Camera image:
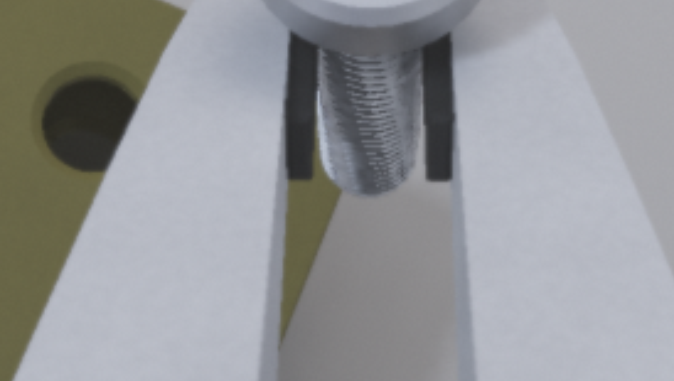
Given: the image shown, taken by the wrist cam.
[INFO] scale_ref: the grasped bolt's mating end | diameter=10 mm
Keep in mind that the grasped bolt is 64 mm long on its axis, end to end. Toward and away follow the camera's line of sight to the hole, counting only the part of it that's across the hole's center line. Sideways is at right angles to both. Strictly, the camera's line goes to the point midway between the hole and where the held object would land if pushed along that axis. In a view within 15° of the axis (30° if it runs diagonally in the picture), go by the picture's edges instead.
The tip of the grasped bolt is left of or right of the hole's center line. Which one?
Right
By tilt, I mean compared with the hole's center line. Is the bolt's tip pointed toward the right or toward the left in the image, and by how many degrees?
Toward the right, 11°
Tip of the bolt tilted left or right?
Right
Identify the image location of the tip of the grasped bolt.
(369, 153)
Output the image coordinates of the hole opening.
(94, 120)
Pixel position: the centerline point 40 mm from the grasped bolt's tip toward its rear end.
(370, 14)
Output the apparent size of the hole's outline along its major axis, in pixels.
103 px
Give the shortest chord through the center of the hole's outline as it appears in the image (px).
98 px
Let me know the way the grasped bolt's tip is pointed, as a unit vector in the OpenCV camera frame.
[-0.02, 0.36, 0.93]
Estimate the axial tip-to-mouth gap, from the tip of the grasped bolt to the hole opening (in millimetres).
13.6 mm
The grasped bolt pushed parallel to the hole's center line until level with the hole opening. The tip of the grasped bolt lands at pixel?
(345, 184)
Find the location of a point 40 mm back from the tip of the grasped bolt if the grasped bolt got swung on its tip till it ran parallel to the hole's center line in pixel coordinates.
(462, 31)
